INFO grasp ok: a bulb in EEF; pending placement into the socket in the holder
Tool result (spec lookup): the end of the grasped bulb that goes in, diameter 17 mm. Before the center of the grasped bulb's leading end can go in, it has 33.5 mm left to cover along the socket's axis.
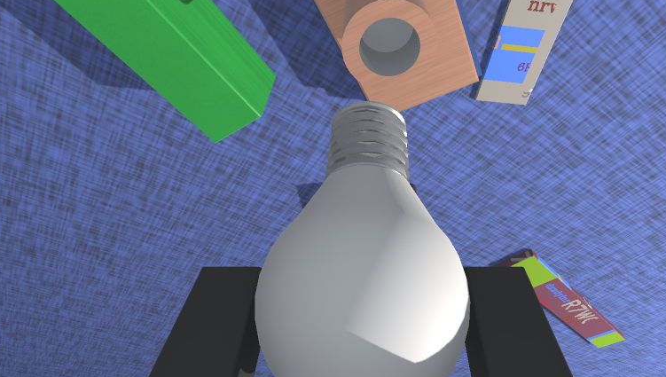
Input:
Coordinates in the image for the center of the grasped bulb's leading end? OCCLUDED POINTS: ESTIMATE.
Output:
[369, 126]
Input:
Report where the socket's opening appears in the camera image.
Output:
[389, 48]
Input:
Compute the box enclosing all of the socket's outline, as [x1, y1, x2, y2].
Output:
[359, 17, 420, 76]
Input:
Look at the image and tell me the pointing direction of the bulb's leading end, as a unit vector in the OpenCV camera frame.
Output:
[0.02, -0.80, 0.60]
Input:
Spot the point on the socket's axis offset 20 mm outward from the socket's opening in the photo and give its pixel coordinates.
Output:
[395, 82]
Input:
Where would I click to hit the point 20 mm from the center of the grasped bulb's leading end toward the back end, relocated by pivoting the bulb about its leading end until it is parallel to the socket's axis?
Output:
[371, 189]
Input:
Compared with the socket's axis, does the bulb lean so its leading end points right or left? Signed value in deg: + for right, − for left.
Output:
4
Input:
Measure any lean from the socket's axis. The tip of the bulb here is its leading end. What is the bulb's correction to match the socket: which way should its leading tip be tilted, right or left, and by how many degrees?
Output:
Left, 4 degrees
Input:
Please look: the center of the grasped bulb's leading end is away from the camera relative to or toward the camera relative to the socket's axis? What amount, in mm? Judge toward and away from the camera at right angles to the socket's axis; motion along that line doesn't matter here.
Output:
2.7 mm away
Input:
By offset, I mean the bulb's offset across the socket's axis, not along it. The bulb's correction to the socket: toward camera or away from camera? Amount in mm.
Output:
Toward camera, 2.7 mm.
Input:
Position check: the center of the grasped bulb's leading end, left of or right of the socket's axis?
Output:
left
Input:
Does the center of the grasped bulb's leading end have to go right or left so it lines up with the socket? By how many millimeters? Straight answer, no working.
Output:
6.9 mm right
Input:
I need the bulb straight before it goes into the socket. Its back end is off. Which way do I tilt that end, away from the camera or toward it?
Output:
Toward the camera.
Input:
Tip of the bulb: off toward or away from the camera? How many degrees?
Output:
Toward, 12°
